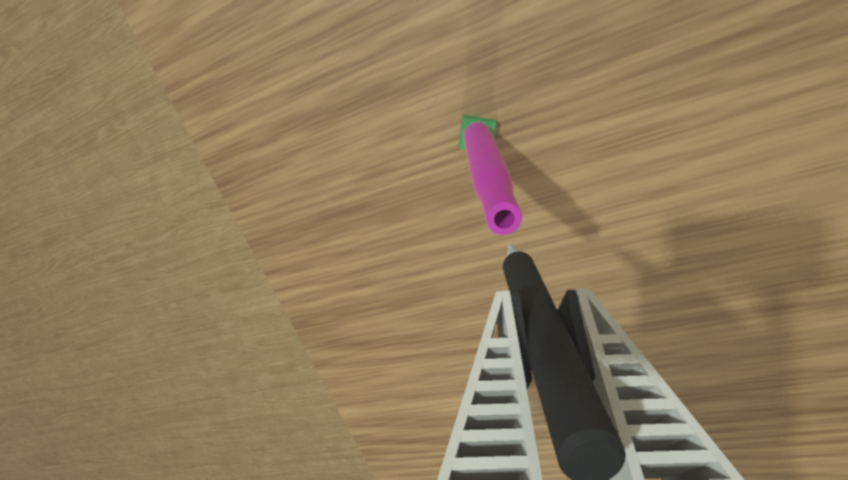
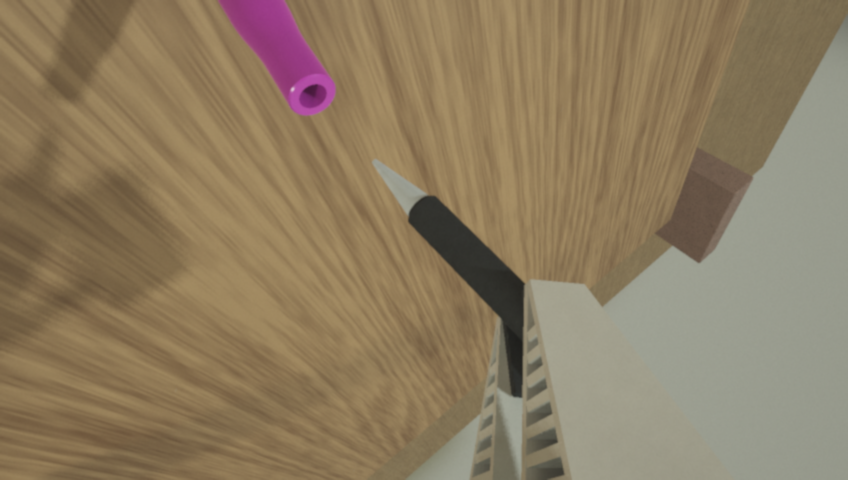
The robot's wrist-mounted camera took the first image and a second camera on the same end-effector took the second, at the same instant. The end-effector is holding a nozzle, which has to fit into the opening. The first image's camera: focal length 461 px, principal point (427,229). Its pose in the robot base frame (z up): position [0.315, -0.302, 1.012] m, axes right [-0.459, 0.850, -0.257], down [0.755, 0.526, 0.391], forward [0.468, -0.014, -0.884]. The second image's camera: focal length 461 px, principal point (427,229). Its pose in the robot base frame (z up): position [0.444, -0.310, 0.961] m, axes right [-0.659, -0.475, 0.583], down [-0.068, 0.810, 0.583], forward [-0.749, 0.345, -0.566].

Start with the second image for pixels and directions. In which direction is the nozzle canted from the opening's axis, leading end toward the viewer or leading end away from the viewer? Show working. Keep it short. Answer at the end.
Leading end at (374,161)
30 mm back along its center line: (461,248)
If it were straight, that would be at (441,261)
The difference has a component of 2.4 px away from the viewer
At about 1.62 px/mm, that's 2.4 / 1.62 = 1.5 mm
Its rear end leans asin(1.5 / 30) = 3° that way, so its leading end points toward the viewer
=> toward
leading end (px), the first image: (510,246)
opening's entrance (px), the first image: (504,219)
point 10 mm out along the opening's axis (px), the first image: (508,231)
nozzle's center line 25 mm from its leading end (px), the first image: (522,276)
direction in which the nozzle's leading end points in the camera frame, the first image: [0.05, -0.27, 0.96]
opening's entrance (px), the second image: (313,96)
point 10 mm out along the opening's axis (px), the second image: (329,122)
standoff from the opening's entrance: 27.0 mm
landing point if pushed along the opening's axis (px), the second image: (325,88)
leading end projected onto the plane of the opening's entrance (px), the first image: (499,210)
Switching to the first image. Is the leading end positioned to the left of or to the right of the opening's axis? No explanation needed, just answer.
left
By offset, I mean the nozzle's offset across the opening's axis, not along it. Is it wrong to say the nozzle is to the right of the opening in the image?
Yes
